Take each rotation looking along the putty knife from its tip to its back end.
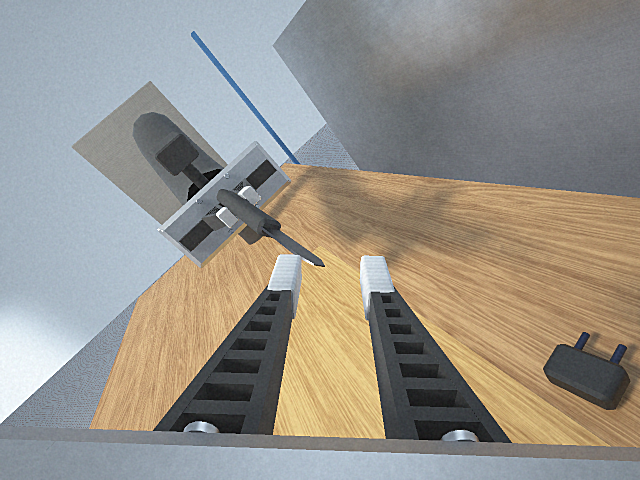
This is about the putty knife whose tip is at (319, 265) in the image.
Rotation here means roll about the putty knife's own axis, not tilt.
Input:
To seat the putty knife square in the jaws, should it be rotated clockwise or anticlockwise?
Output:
clockwise
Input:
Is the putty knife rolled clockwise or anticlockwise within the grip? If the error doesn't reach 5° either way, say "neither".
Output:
anticlockwise
